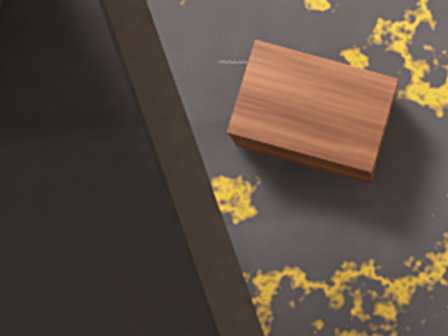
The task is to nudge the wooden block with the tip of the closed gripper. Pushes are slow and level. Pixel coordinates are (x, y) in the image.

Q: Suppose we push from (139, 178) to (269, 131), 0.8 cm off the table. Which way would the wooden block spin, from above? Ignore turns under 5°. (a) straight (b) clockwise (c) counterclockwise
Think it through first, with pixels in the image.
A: In the image, it goes mostly right.
The center of mass is at (314, 113).
The push's line passes through the center of mass.
Pushing right, through the center of mass, slides it with almost no turn.
Answer: a
